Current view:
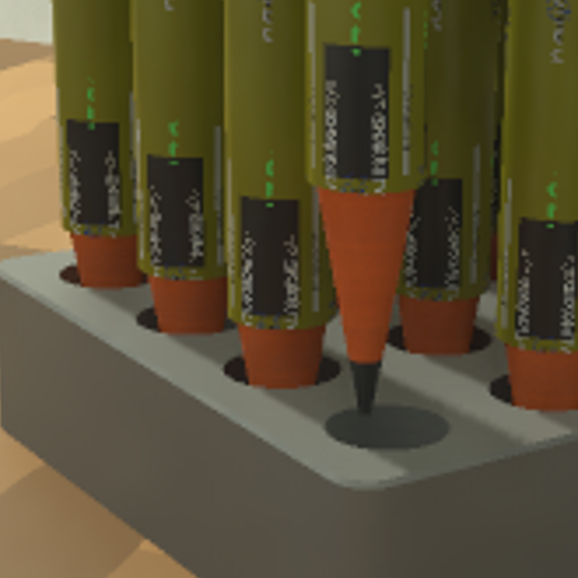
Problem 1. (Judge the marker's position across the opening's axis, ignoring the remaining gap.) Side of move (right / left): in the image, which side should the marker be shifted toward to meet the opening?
Right
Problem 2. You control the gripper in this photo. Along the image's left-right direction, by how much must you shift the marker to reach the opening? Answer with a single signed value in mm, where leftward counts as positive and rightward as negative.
-3.0 mm
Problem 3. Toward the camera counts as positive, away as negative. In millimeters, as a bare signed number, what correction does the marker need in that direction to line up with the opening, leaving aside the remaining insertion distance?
4.3
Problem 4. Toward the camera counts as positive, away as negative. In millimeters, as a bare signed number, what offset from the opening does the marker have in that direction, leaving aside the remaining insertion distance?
-4.3
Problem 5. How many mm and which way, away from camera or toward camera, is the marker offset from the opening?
4.3 mm away from the camera.
